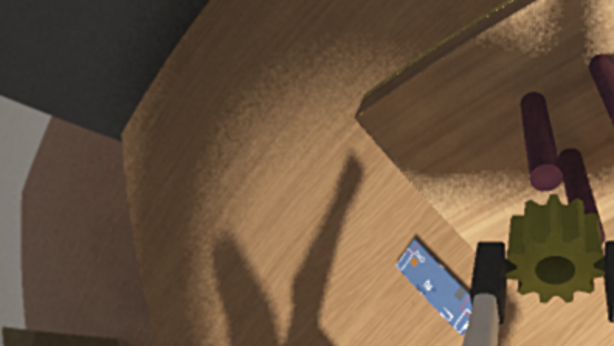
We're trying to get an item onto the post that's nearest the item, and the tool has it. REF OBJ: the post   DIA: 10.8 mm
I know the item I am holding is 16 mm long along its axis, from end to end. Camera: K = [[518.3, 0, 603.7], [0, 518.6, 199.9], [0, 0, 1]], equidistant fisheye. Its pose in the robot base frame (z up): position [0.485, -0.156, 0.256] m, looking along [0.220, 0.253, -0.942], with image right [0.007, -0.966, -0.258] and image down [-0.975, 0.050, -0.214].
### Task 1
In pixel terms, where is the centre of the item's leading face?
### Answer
(554, 231)
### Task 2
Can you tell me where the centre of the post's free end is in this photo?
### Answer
(546, 178)
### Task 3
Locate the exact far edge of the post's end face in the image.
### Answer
(548, 191)
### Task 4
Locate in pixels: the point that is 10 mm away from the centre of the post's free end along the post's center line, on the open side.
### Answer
(549, 196)
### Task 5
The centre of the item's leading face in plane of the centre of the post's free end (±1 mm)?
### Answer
no
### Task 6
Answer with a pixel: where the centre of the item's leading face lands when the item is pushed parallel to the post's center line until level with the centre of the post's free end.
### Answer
(546, 187)
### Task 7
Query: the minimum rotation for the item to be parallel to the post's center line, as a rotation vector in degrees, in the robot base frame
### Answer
[4, -2, 5]
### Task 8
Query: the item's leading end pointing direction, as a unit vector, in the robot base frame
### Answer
[0.76, 0.25, -0.60]
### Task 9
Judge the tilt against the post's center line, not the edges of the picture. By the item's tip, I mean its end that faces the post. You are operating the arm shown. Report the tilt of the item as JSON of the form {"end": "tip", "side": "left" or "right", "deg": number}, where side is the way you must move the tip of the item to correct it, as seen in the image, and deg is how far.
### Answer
{"end": "tip", "side": "left", "deg": 6}
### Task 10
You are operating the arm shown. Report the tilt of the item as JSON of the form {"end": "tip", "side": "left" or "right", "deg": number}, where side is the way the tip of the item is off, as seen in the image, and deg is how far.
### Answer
{"end": "tip", "side": "right", "deg": 6}
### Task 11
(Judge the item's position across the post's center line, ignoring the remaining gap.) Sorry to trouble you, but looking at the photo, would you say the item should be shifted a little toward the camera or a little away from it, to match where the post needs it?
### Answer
toward
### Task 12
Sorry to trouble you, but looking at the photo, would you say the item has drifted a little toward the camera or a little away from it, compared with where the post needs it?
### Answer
away
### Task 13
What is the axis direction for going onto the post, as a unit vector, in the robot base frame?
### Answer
[0.75, 0.35, -0.56]
